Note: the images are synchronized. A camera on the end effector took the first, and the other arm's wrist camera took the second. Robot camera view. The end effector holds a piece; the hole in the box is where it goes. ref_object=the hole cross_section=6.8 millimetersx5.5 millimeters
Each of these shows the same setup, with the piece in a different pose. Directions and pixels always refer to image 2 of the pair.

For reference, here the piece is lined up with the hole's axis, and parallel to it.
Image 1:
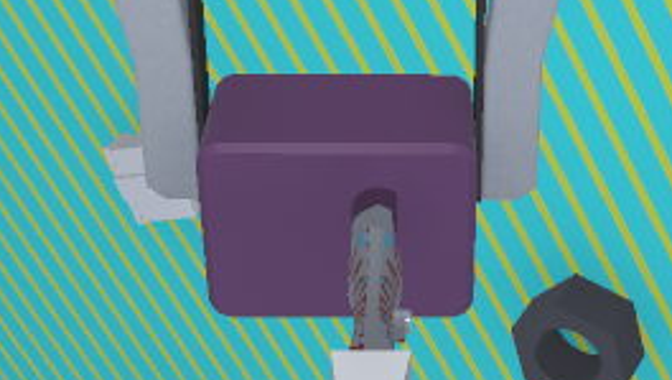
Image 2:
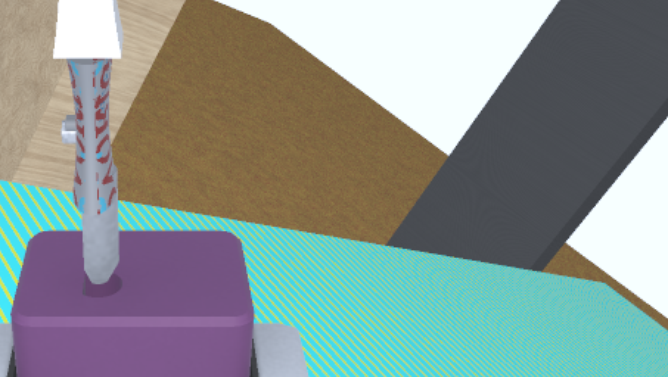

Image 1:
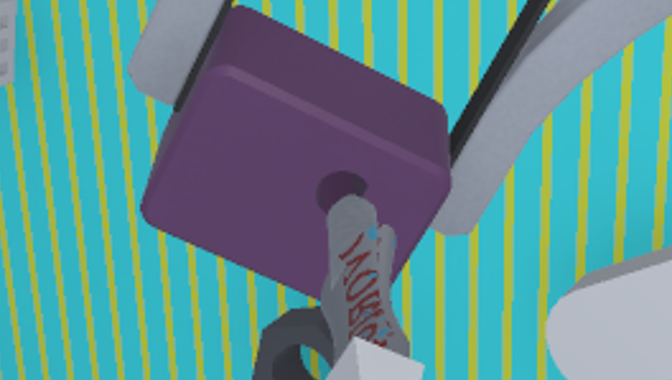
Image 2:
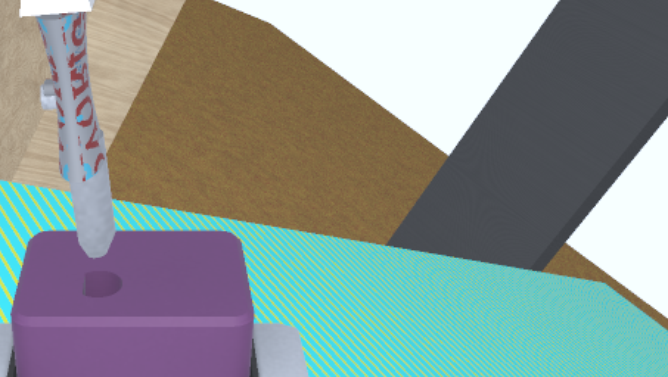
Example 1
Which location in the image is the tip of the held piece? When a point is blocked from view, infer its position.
(96, 252)

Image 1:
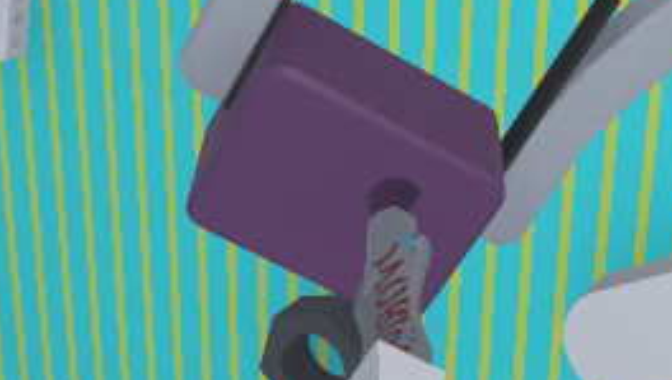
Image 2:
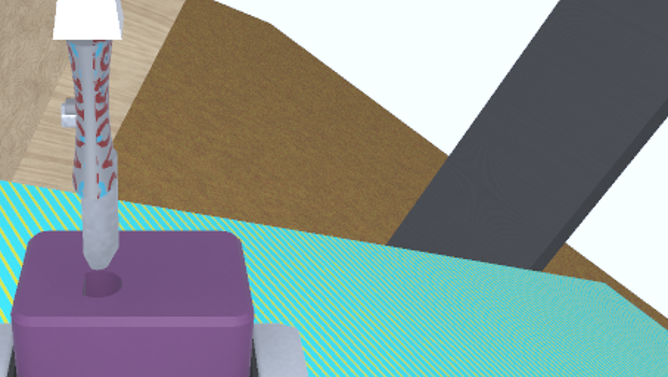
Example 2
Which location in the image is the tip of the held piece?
(97, 264)
